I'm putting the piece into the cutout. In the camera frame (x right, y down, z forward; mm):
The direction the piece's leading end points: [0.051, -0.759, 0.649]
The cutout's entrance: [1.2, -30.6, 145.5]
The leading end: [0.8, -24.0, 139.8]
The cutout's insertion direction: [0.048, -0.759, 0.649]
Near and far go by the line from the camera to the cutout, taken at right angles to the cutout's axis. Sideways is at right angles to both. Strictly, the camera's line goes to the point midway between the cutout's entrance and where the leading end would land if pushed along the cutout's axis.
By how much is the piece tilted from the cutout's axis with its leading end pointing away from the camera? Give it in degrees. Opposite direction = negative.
0

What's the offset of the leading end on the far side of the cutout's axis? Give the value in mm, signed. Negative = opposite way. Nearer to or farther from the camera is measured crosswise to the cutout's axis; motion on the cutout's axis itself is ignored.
0.0

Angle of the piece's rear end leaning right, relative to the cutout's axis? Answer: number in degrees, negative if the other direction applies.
0
